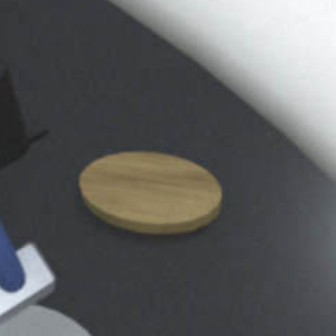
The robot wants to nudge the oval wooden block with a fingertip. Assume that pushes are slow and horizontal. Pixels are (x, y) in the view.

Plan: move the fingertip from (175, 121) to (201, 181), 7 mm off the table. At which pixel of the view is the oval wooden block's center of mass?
(150, 191)

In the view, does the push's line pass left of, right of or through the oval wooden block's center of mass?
Right of it

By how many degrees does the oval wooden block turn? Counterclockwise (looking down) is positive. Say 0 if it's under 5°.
-20
